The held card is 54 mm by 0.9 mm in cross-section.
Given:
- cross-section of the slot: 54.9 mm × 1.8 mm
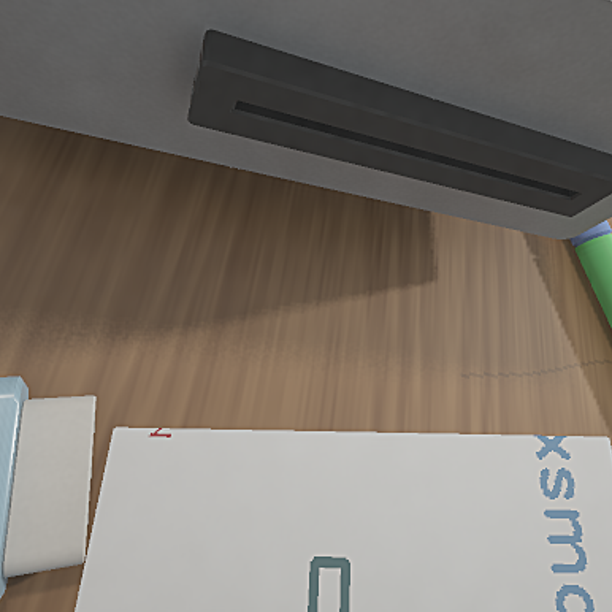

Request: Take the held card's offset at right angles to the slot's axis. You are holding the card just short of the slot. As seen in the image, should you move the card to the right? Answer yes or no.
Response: Yes
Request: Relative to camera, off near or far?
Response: Near
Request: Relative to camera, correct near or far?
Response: Far
